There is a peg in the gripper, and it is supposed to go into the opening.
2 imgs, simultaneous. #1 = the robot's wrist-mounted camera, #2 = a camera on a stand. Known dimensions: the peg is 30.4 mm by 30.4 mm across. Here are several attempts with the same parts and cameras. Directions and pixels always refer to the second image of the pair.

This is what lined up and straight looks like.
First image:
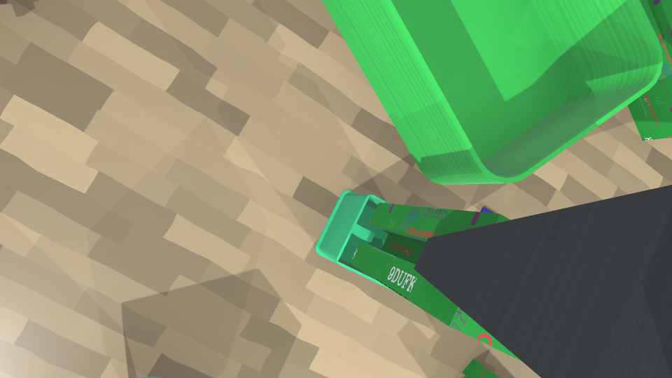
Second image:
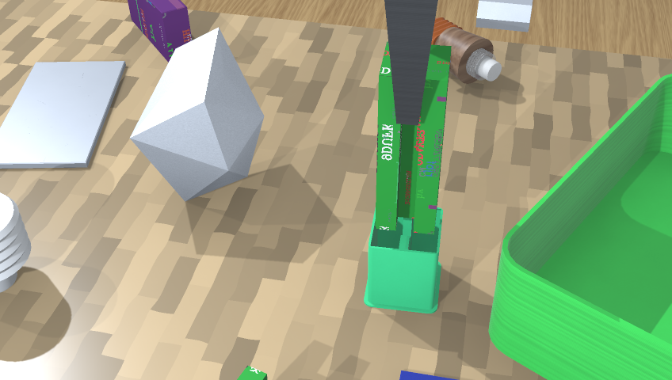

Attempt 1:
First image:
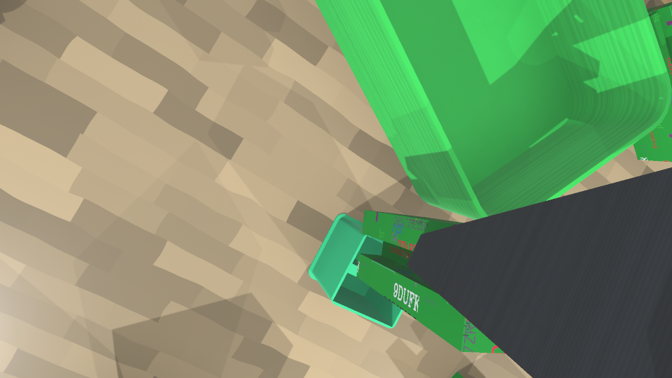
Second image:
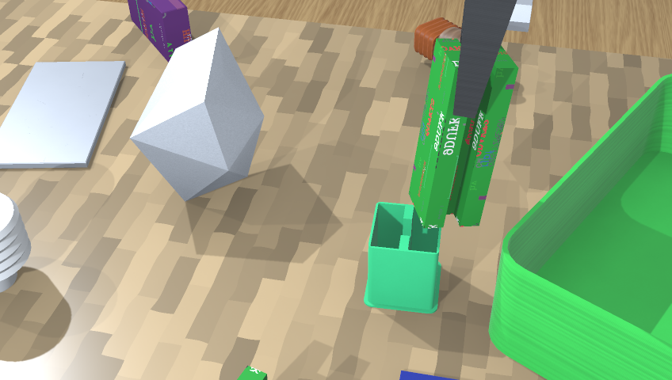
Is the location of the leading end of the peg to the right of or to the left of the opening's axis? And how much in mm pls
18.7 mm right
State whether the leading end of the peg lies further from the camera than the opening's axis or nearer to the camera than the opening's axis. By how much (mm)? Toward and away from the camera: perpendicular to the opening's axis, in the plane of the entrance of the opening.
6.9 mm further
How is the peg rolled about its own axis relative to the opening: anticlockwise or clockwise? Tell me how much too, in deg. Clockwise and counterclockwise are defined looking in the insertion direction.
20° anticlockwise
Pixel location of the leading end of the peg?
(443, 209)
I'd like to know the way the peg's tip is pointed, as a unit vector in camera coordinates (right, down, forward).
[-0.09, 0.81, 0.59]

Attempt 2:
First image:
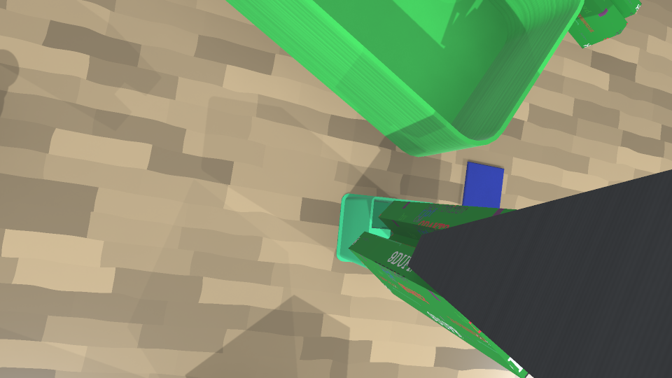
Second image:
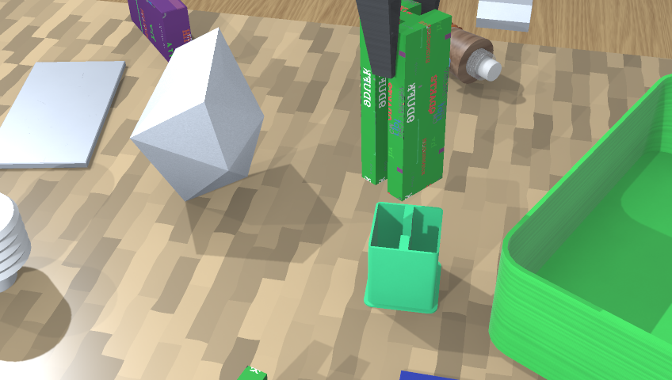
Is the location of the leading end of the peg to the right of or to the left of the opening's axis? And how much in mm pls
3.9 mm left
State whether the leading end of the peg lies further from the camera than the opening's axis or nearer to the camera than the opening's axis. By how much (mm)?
14.9 mm further
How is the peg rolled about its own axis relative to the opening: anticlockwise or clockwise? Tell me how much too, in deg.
39° clockwise
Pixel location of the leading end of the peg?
(401, 177)
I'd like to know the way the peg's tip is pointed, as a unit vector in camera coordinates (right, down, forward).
[0.03, 0.81, 0.59]

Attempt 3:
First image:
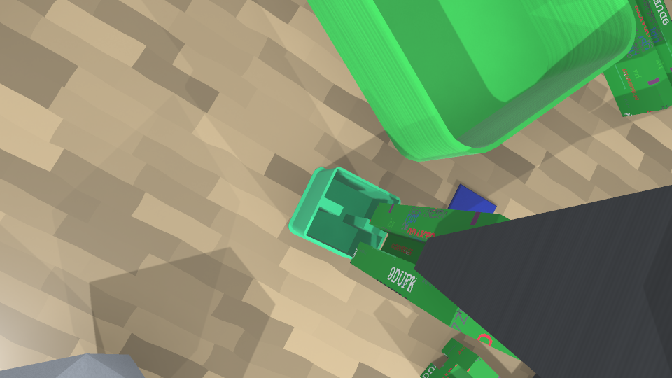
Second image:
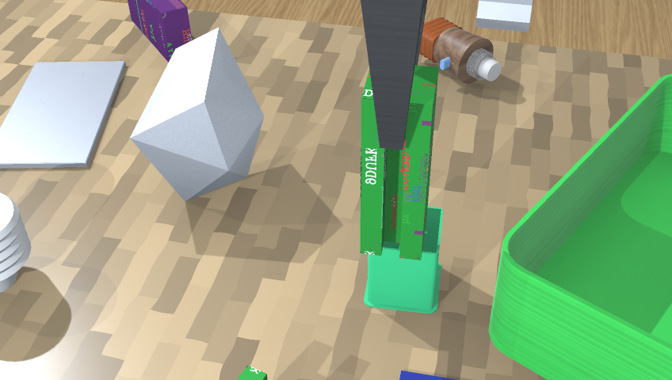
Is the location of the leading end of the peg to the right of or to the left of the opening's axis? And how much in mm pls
6.2 mm left
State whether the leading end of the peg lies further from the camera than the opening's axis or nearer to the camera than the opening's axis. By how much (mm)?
19.3 mm nearer
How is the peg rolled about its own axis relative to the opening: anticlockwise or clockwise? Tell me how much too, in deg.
1° clockwise
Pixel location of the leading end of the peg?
(394, 236)
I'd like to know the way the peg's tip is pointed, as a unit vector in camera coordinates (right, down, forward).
[0.01, 0.76, 0.64]
